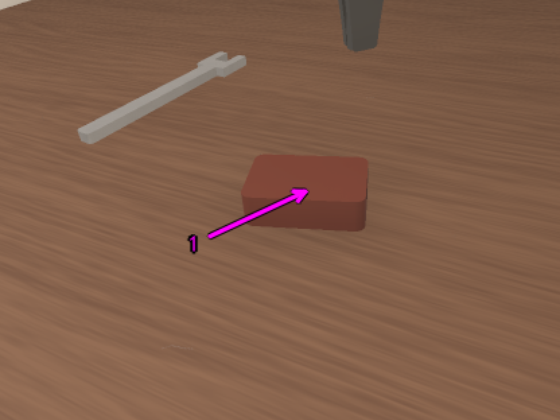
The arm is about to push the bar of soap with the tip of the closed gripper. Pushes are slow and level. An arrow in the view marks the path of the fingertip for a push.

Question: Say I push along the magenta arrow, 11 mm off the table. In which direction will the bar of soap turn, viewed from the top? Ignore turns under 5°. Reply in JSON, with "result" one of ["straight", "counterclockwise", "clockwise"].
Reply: {"result": "clockwise"}
